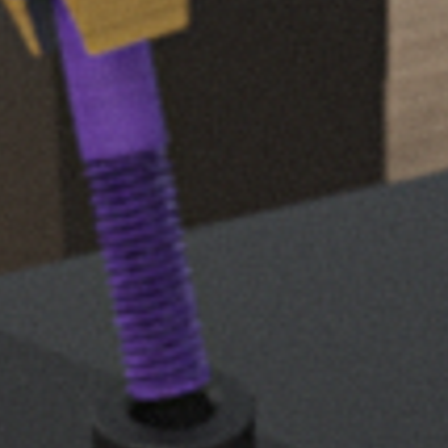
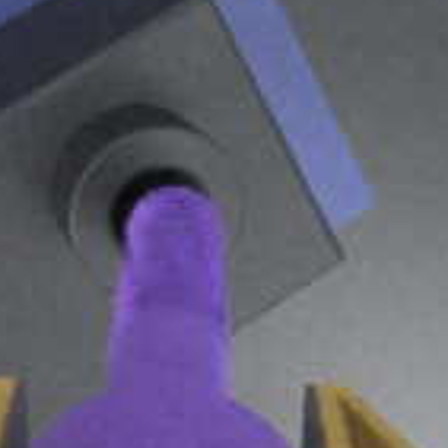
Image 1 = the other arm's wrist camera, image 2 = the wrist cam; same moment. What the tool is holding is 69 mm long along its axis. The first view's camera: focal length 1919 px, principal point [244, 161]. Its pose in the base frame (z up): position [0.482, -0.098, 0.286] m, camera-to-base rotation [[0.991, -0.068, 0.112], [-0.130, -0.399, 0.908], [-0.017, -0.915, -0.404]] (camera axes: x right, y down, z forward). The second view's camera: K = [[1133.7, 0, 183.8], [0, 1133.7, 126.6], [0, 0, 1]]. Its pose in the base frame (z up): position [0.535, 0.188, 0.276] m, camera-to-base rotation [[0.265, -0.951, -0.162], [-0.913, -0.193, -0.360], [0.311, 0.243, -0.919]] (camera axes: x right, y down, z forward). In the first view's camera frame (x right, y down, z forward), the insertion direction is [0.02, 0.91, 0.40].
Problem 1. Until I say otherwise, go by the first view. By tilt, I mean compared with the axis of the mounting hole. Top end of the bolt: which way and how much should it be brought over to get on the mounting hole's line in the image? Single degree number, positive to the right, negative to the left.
8.6°

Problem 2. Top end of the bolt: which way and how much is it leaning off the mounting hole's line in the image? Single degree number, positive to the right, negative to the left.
-8.6°

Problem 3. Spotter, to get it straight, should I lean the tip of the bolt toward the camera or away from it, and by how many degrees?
Away from the camera, 16.8°

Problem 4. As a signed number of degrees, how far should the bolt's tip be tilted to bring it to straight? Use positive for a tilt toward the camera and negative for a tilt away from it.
-16.8°

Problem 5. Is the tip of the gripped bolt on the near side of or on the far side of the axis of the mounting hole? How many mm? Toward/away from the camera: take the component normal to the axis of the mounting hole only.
1.0 mm to the near side

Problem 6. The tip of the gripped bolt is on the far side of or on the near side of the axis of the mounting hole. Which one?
near side
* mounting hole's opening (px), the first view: [173, 404]
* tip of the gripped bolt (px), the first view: [170, 385]
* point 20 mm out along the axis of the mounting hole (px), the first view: [168, 278]
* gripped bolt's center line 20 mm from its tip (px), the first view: [143, 246]
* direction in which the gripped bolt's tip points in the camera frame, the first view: [0.18, 0.98, 0.13]
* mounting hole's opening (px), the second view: [160, 215]
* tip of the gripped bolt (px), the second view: [175, 229]
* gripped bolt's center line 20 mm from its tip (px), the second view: [171, 299]
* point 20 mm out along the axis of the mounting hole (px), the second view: [212, 272]
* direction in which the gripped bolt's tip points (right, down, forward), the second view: [0.01, -0.29, 0.96]
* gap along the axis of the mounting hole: 3.7 mm
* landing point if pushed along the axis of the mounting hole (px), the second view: [166, 220]
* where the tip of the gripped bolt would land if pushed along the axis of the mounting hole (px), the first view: [170, 408]

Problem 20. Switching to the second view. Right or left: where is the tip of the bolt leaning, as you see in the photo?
right

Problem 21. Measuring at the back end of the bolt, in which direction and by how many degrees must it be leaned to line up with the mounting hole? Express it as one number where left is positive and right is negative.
-18.7°

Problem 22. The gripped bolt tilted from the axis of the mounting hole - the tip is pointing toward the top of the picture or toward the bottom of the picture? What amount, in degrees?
2.3° up
